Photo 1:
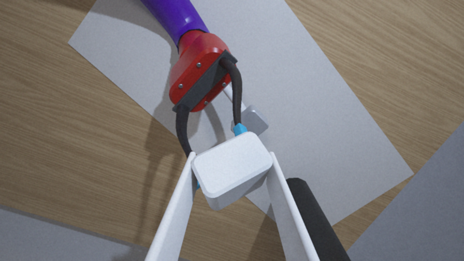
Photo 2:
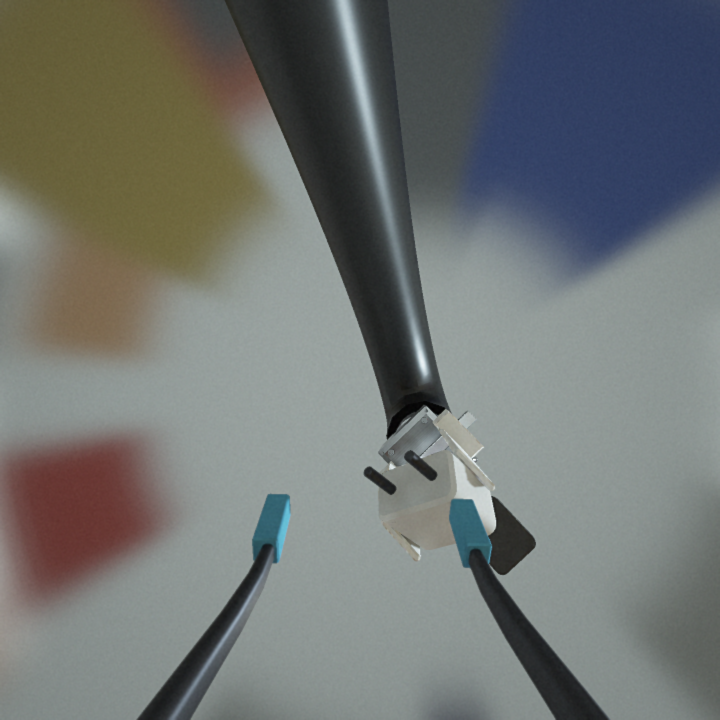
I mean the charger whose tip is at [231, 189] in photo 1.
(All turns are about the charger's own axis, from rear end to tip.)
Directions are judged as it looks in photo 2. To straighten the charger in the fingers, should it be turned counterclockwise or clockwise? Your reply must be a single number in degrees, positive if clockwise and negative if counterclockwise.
-28.9
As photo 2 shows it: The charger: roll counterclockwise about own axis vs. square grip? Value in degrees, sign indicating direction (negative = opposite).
-28.9
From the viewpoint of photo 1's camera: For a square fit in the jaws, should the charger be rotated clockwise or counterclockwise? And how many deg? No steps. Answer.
clockwise, 28.9 degrees
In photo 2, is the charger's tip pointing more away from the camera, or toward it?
toward
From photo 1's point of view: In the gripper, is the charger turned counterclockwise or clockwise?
counterclockwise
